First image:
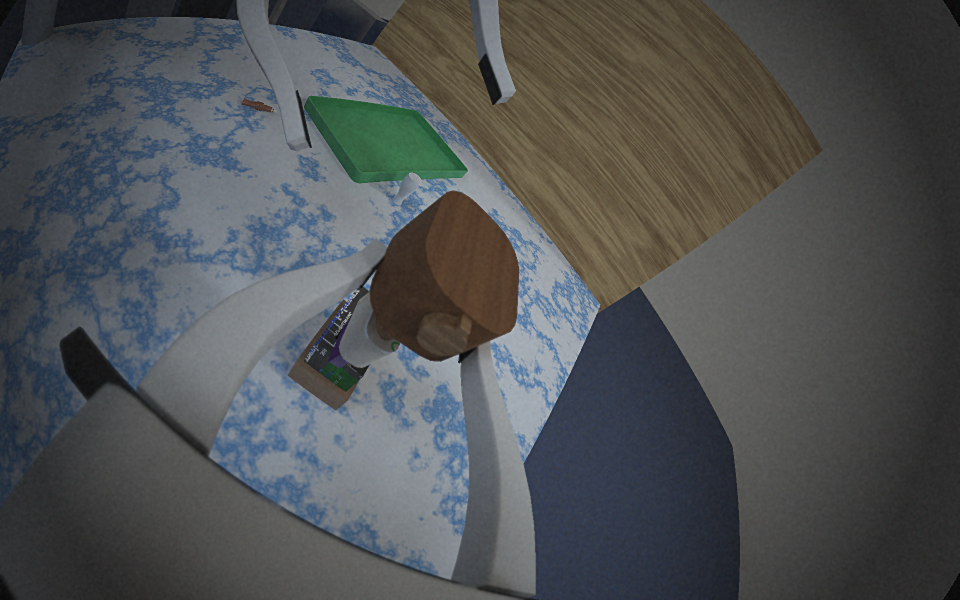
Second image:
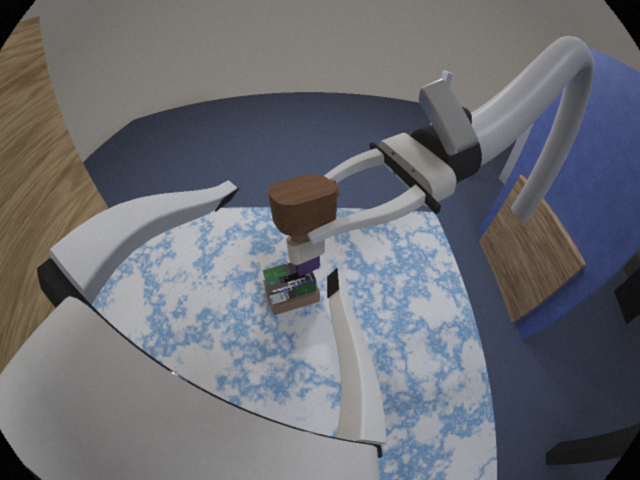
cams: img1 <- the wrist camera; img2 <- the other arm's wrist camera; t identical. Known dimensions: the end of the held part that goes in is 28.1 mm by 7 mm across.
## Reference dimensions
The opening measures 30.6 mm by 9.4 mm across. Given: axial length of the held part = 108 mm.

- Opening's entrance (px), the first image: [352, 326]
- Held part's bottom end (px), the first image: [339, 346]
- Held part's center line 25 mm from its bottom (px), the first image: [361, 332]
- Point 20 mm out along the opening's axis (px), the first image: [366, 310]
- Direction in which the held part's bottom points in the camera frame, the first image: [-0.74, 0.39, 0.54]
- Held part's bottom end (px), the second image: [308, 270]
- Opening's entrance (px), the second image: [292, 277]
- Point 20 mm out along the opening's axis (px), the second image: [290, 267]
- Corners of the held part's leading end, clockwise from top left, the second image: [298, 273], [316, 265], [318, 268], [300, 276]
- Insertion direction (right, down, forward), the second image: [-0.02, 0.65, 0.76]
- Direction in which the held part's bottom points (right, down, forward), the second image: [0.02, 0.76, 0.65]
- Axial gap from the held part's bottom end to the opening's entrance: 0.0033 m
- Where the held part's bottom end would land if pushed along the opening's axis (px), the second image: [308, 272]
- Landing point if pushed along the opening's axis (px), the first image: [337, 348]
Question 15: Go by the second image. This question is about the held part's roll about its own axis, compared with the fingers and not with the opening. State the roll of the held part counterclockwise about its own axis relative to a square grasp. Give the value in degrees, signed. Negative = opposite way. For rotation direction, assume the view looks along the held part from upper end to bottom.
10
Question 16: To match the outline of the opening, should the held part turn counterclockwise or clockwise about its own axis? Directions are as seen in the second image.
Clockwise
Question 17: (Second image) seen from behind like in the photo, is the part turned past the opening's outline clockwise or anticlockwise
anticlockwise
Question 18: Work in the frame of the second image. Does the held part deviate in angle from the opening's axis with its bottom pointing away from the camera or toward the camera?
Toward
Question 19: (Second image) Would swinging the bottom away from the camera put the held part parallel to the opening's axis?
Yes
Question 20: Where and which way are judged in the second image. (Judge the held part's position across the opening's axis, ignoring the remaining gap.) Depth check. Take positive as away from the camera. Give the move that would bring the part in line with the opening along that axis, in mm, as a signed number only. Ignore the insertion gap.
-4.8
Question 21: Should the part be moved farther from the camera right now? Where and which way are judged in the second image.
No
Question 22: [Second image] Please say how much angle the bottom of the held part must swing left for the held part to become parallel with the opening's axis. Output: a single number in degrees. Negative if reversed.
1
